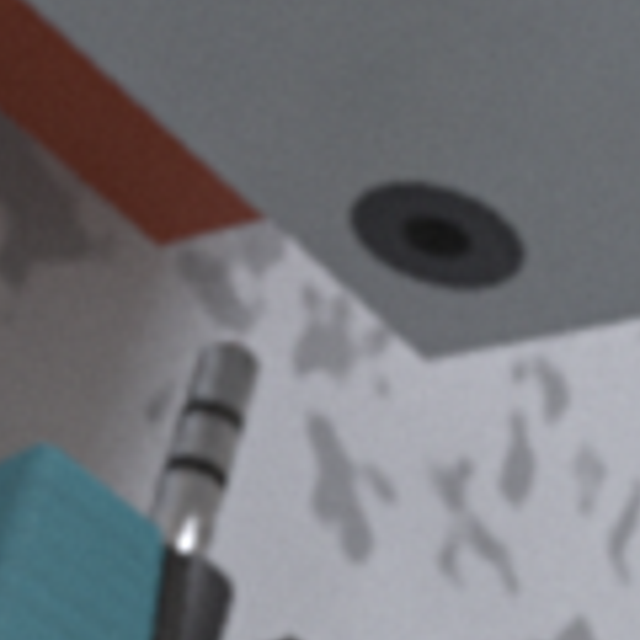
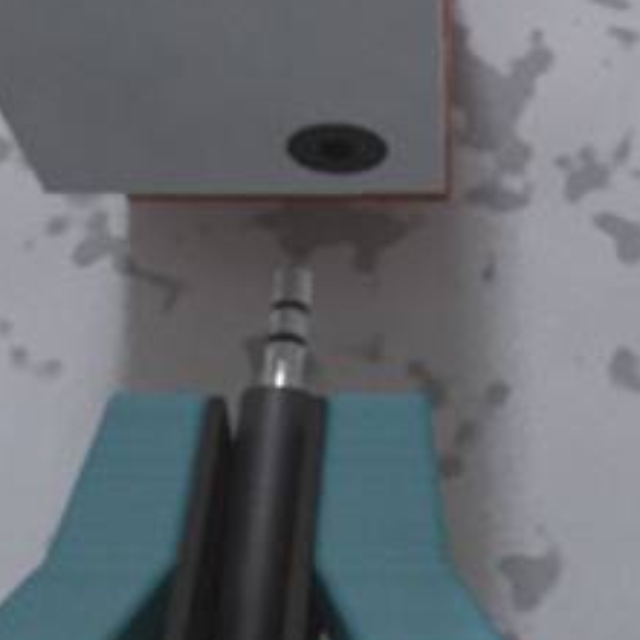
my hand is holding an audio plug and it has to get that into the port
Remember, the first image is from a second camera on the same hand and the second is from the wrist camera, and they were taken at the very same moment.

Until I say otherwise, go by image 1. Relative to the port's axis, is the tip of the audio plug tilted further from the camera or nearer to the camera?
Further
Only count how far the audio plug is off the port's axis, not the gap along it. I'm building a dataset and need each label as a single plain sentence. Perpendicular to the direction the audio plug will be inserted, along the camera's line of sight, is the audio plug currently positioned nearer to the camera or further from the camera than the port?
It is positioned further from the camera.
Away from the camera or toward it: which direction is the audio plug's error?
Away from the camera.
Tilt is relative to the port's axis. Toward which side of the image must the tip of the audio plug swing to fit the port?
Right
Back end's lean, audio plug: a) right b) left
a
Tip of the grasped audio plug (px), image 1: [232, 353]
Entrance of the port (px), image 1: [436, 236]
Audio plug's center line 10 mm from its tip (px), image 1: [184, 511]
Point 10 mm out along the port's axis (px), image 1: [389, 389]
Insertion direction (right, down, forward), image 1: [0.24, -0.73, 0.64]
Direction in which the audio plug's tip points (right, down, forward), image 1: [0.18, -0.69, 0.70]
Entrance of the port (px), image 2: [337, 149]
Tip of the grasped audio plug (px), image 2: [294, 270]
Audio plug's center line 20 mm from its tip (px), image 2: [272, 465]
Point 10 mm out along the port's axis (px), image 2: [331, 241]
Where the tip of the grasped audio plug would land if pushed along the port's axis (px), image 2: [301, 189]
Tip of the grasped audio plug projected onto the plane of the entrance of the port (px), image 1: [281, 219]
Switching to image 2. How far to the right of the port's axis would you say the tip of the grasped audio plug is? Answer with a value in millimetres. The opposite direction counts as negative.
-3
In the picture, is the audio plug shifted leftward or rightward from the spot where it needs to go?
It's shifted leftward.
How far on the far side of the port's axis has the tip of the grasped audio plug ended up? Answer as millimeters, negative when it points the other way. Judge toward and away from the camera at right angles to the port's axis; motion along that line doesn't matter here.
9
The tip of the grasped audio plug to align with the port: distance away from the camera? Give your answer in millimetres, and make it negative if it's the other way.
-9
